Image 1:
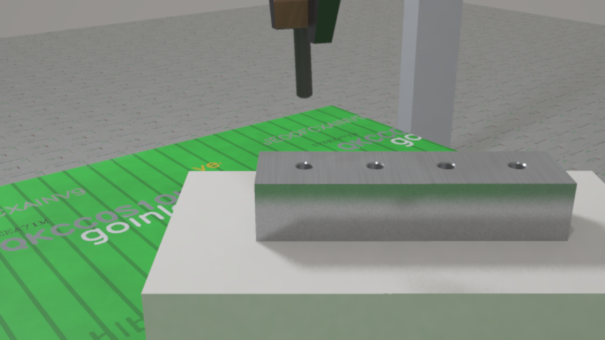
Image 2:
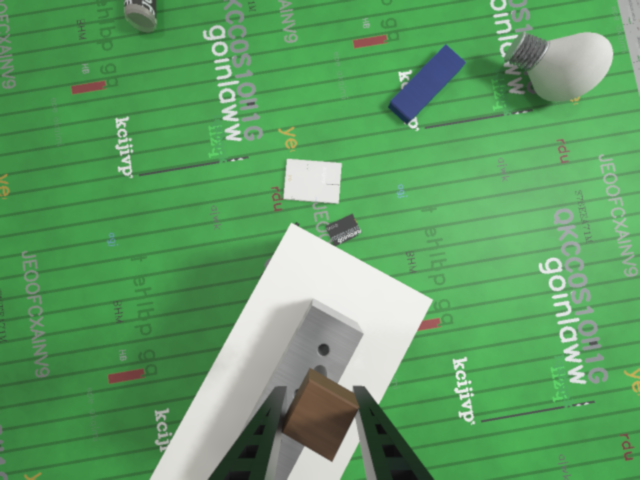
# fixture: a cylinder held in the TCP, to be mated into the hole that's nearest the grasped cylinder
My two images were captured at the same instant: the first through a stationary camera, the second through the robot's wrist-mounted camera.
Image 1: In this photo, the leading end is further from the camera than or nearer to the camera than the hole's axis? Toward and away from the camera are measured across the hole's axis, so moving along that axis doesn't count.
Nearer
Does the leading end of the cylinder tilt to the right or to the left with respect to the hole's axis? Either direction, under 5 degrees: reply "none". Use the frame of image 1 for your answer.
none
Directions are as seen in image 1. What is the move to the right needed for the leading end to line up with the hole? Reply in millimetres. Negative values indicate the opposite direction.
0
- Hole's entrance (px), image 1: (304, 165)
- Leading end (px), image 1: (304, 96)
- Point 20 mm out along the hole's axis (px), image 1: (304, 115)
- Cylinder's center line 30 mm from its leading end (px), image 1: (300, 12)
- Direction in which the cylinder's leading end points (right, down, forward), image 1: [0.04, 0.91, 0.41]
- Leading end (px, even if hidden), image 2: (319, 371)
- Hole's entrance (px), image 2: (323, 350)
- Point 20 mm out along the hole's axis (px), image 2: (324, 366)
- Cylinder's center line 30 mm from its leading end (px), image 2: (320, 409)
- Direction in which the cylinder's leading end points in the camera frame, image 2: [0.00, 0.10, 1.00]
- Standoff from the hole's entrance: 28 mm
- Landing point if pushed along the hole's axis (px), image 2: (319, 348)
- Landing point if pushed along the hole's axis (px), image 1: (304, 168)
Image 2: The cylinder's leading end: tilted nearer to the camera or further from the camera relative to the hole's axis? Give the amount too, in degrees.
Further, 3 degrees
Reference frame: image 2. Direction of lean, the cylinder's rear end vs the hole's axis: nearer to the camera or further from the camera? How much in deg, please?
Nearer, 3 degrees
